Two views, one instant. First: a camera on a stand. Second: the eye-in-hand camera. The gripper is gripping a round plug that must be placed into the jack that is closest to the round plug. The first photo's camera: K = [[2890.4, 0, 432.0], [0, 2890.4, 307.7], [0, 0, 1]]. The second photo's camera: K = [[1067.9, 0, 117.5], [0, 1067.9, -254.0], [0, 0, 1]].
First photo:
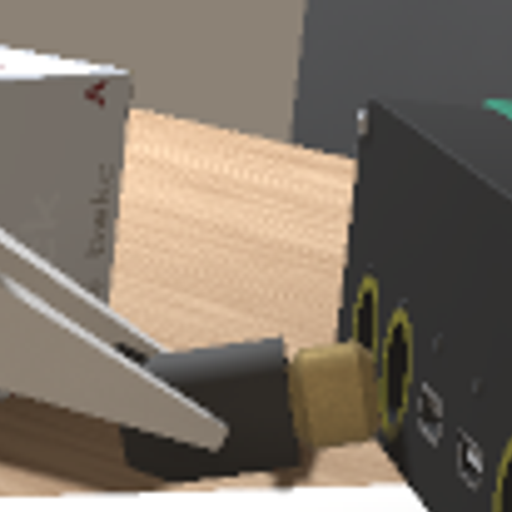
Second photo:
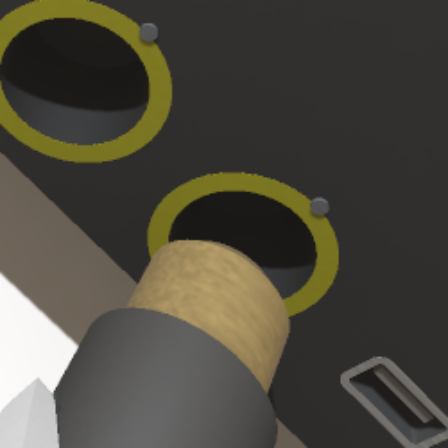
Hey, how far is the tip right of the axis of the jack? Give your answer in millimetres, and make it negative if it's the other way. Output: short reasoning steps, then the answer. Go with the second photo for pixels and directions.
Tip at (224, 282), jack at (241, 249)
Gap along the axis ≈ 2.8 mm
Pushed straight in, it lands at (226, 262)
Its miss has a component of 14.4 px left
Scale that way ≈ 8.83 px/mm
Offset = 14.4 / 8.83 = 1.6 mm
=> -1.6

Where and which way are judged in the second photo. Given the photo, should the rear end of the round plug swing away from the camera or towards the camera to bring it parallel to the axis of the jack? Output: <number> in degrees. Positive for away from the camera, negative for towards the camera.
-4

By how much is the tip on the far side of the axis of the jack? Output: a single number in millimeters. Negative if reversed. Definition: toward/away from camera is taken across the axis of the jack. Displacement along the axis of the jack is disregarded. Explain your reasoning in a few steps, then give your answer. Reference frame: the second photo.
The second photo: tip at (224, 282), jack at (241, 249)
The first photo: tip at (377, 389), jack at (395, 373)
Let g be the gap along the axis, d the offset away from the second photo's camera, and s the offset to the right in the second photo
s ≈ -1.6 mm
In the second photo it looks 3.6 mm out along the axis: 0.71 g + 0.7 d + 0.01 s = 3.6
In the first photo it looks 2.7 mm out along the axis: 0.98 g - 0.12 d - 0.17 s = 2.7
Solving: g = 2.8 mm, d = 2.4 mm
=> 2.4

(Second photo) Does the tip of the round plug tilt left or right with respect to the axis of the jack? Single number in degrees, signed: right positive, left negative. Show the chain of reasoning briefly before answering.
Tip at (224, 282)
10 mm back along its center line: (191, 357)
If it were straight, that would be at (218, 360)
The difference has a component of 27.3 px left
At about 9.66 px/mm, that's 27.3 / 9.66 = 2.8 mm
Its rear end leans asin(2.8 / 10) = 16° that way, so its tip points right
=> 16
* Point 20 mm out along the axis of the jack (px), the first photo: (274, 364)
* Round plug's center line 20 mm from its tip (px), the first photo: (255, 406)
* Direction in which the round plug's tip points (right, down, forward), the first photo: [0.99, -0.14, 0.02]
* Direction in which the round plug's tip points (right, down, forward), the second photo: [0.43, -0.37, 0.82]
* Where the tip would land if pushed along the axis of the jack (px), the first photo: (394, 390)
